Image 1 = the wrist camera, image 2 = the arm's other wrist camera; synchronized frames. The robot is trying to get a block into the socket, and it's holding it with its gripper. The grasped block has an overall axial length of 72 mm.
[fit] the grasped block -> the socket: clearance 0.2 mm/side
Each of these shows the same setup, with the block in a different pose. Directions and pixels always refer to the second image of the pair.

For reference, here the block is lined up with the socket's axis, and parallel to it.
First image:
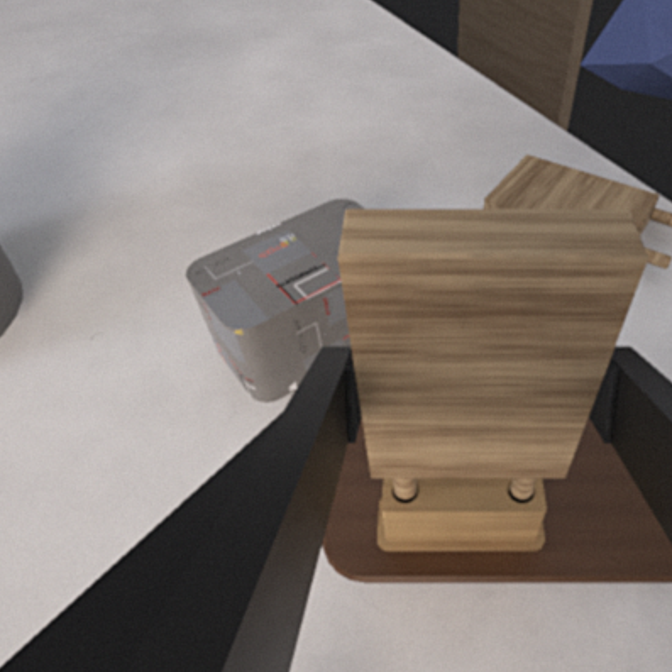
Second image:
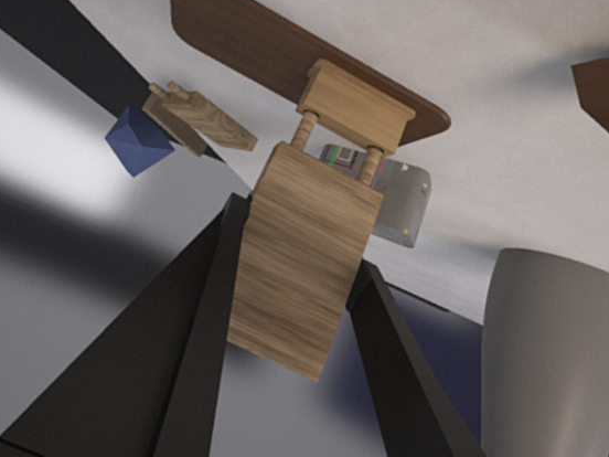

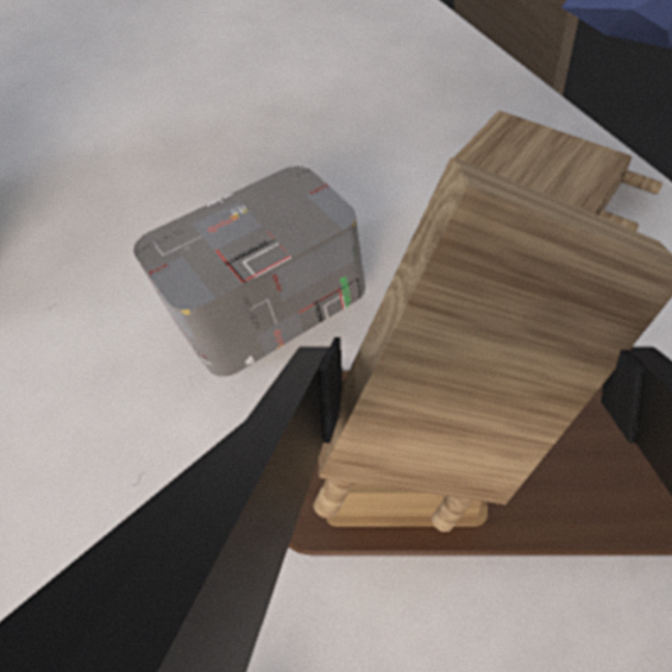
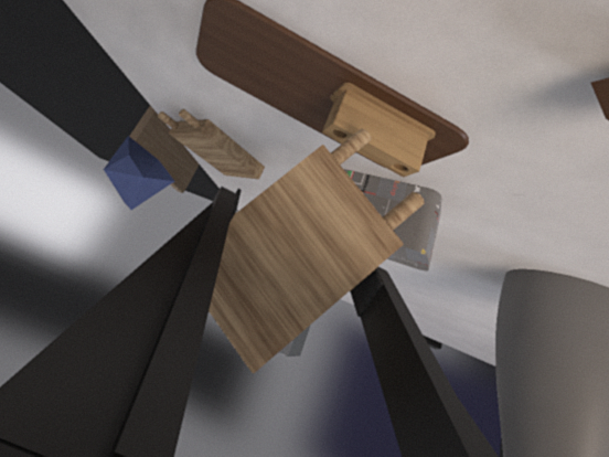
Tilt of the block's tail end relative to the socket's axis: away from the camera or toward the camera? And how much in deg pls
away, 7°
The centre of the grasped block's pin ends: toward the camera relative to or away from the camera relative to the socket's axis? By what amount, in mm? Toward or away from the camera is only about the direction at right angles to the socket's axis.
toward, 9.8 mm
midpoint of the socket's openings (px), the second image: (369,151)
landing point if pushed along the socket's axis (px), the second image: (398,146)
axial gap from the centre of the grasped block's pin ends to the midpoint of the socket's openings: 6.9 mm

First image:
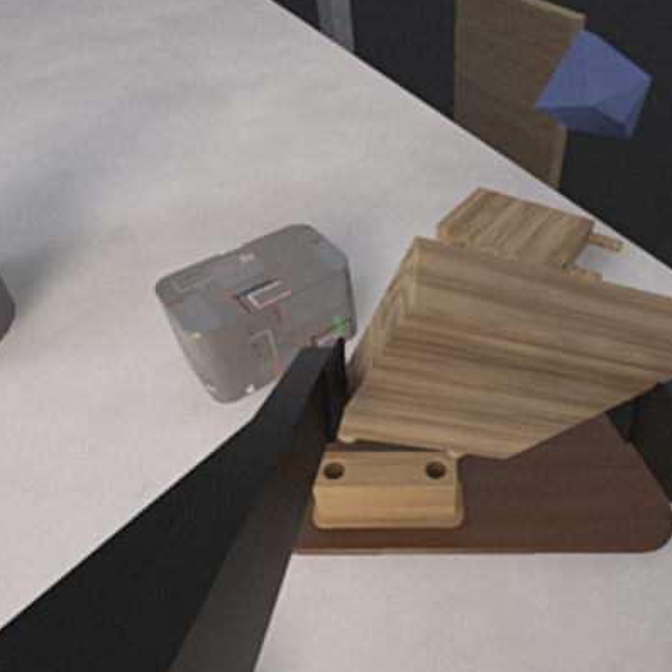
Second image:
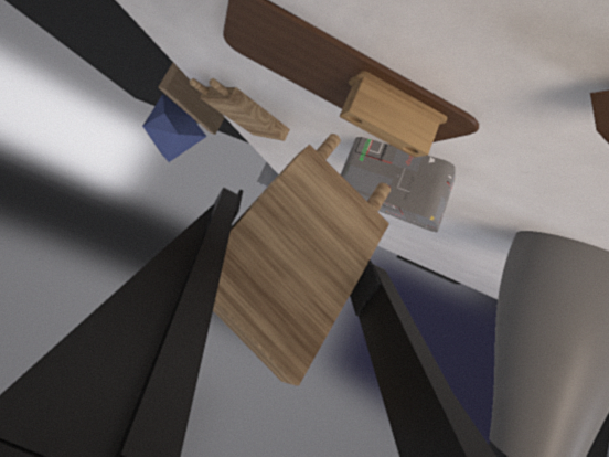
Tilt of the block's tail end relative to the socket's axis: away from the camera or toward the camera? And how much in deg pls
toward, 27°
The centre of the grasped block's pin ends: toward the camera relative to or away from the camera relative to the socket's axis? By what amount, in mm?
toward, 3.6 mm
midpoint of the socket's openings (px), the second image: (382,135)
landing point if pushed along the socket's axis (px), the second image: (373,128)
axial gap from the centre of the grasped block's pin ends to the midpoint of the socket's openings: 14.5 mm

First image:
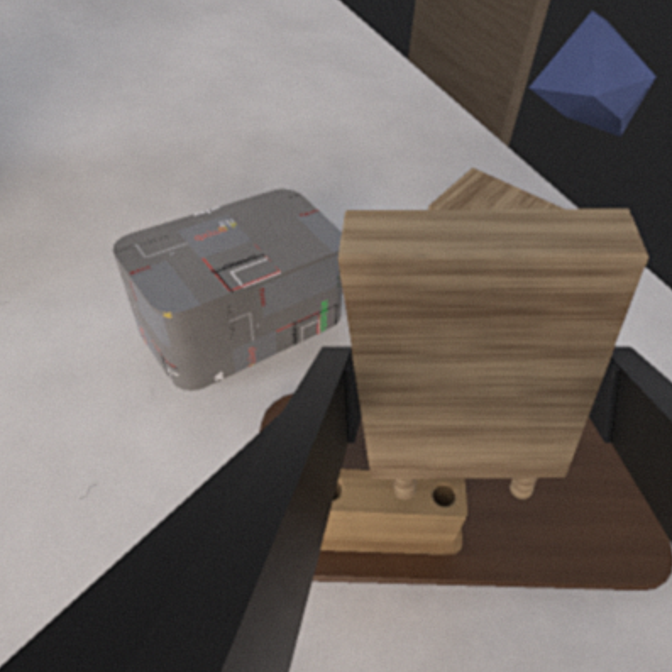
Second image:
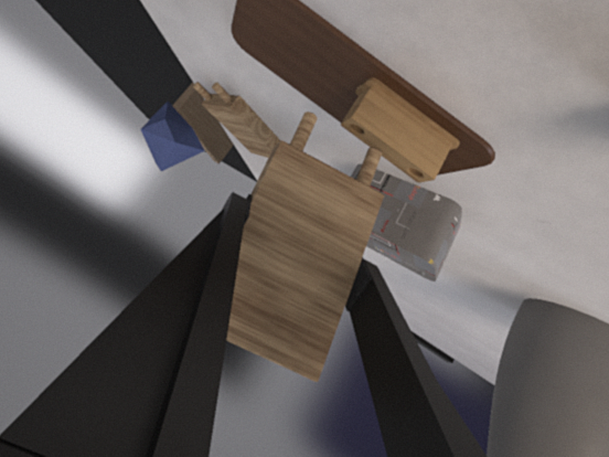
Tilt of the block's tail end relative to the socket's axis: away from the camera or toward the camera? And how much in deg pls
away, 2°
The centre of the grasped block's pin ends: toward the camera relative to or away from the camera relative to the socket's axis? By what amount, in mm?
toward, 5.2 mm
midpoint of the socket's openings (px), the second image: (386,151)
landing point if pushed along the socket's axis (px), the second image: (349,123)
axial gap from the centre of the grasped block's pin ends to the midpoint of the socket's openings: 4.1 mm

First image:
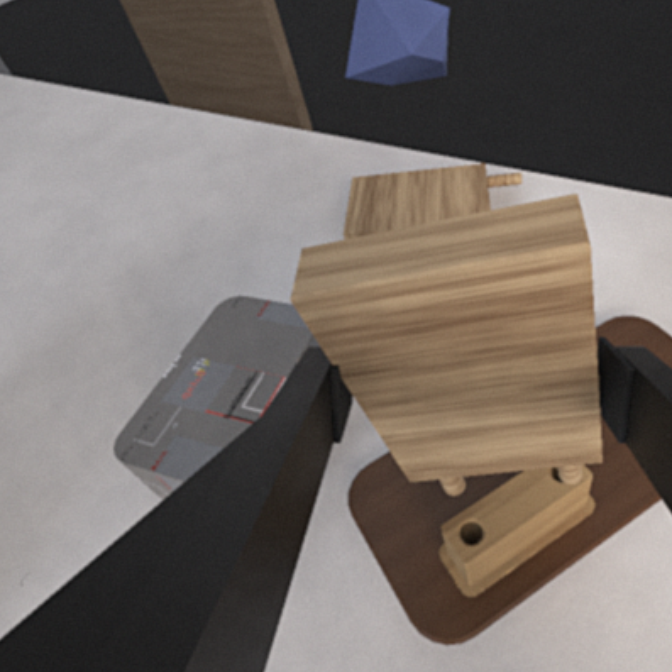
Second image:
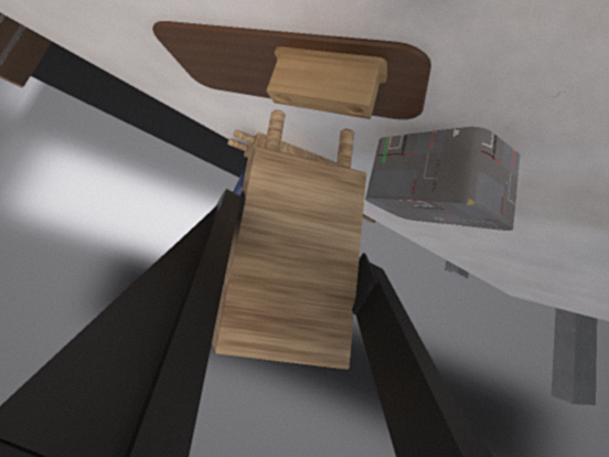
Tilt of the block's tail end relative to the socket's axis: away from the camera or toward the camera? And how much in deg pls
away, 1°
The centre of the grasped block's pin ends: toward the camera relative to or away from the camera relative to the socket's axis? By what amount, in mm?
away, 2.5 mm
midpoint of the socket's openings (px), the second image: (317,104)
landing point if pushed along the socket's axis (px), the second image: (318,107)
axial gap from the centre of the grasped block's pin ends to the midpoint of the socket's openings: 5.5 mm
